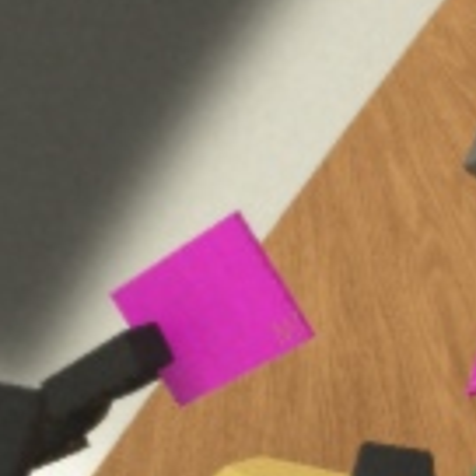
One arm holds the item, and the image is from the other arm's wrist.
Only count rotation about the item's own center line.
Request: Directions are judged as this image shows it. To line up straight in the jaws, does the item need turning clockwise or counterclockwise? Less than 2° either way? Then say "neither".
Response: Clockwise
